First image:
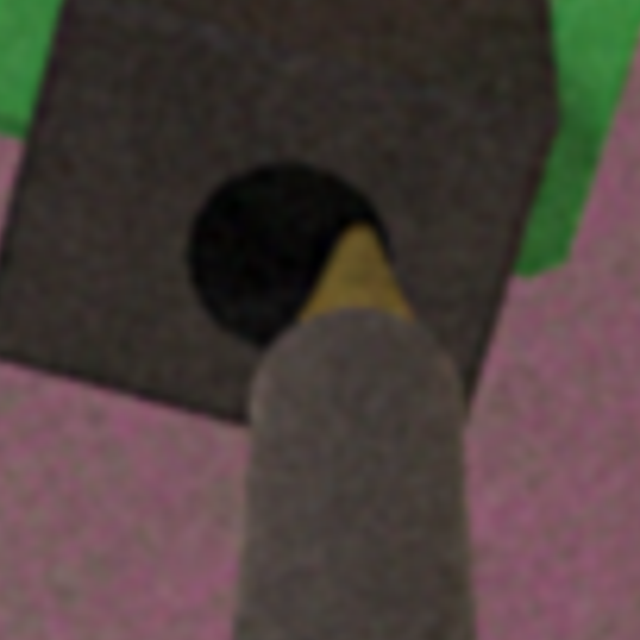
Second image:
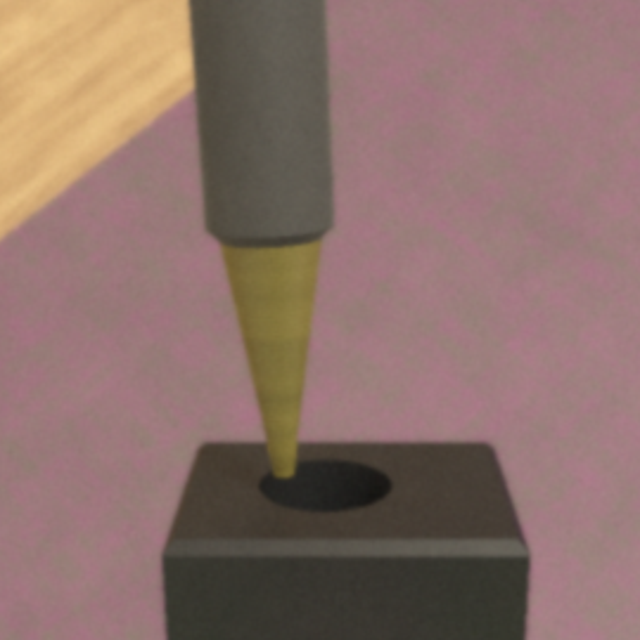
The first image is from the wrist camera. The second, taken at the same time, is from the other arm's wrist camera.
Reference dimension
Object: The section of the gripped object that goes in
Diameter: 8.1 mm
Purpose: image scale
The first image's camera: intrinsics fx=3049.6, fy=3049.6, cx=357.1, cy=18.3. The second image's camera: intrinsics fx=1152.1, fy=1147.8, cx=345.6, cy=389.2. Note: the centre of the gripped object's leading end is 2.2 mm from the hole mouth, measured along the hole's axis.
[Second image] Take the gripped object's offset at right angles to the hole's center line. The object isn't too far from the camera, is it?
No, it isn't.
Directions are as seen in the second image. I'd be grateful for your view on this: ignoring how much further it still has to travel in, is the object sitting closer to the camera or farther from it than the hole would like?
closer
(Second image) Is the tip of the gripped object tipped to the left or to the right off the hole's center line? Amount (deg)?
Right, 2.0 deg
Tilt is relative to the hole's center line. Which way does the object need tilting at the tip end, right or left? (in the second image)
Left
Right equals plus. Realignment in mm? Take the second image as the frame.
3 mm
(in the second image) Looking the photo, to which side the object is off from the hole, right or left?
Left
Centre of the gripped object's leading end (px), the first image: [359, 241]
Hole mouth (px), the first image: [288, 257]
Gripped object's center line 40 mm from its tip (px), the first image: [355, 604]
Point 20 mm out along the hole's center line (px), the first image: [265, 404]
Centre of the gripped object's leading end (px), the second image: [283, 473]
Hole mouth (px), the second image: [325, 484]
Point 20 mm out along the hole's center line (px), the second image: [324, 254]
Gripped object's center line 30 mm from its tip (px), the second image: [262, 99]
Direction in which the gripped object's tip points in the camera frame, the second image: [0.04, 0.95, 0.30]
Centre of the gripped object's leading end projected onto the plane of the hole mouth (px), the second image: [284, 498]
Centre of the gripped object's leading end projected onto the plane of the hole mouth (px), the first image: [361, 226]
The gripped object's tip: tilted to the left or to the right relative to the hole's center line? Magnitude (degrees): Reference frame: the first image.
Left, 1.9 deg
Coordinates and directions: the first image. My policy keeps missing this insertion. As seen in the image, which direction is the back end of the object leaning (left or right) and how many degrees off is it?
Right, 1.9 degrees
